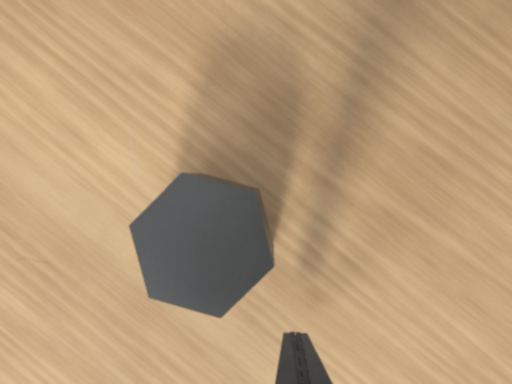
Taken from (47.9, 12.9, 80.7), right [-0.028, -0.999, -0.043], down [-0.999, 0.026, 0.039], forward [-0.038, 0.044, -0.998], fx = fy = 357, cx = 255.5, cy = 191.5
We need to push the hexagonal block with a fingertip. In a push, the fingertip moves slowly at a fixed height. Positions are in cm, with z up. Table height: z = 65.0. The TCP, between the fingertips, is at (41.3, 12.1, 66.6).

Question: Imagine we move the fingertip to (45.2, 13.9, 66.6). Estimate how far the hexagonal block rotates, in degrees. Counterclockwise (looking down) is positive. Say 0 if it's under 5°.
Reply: 13
